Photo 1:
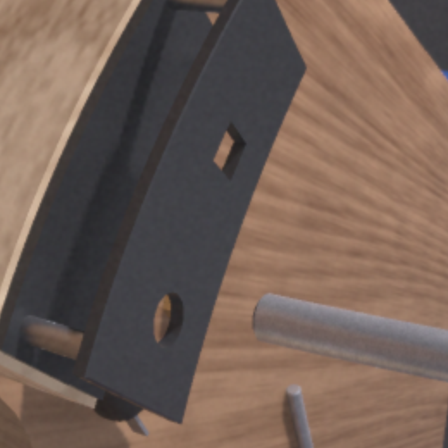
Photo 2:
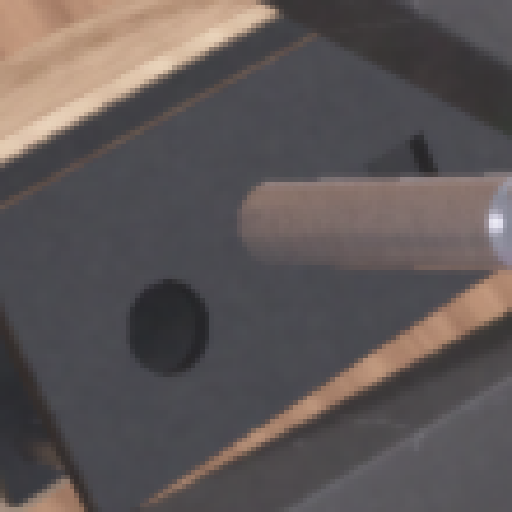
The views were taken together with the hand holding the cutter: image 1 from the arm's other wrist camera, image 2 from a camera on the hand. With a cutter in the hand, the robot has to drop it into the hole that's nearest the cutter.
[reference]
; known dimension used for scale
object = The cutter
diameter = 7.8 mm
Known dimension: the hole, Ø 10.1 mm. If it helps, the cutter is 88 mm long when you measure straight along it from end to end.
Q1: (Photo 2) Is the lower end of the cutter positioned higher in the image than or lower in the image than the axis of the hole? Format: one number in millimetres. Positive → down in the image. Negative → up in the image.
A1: -10.8
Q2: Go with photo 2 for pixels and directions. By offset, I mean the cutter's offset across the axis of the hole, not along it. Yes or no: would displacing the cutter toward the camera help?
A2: No
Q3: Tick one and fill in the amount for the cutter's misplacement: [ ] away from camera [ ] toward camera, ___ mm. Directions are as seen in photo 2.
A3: Toward camera, 4.1 mm
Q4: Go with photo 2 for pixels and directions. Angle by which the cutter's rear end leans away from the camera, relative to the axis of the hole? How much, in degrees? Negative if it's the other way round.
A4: 0
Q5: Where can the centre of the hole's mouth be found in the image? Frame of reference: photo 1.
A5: x=169, y=320
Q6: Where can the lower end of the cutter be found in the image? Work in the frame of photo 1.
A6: x=261, y=316
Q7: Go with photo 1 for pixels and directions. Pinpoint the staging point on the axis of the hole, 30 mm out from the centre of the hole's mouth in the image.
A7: x=302, y=352
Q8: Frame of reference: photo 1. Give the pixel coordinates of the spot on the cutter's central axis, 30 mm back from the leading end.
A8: x=426, y=352
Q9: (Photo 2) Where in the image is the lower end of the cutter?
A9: x=269, y=223
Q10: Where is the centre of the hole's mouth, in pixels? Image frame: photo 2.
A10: x=169, y=328
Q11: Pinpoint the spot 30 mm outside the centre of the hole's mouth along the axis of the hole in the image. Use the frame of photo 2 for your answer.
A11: x=324, y=340
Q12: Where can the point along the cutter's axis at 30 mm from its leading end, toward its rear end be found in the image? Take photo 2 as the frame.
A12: x=459, y=223
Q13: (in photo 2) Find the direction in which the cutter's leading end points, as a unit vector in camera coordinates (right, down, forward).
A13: [-0.70, 0.00, 0.71]
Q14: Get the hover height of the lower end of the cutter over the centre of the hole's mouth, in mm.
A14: 26.0 mm
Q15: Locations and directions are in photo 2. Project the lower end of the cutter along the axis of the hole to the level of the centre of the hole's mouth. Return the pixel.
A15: x=139, y=223
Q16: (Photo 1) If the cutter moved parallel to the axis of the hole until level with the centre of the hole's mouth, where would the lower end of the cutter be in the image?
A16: x=142, y=288
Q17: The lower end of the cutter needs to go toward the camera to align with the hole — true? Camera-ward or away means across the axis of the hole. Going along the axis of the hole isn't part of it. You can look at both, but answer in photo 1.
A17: no
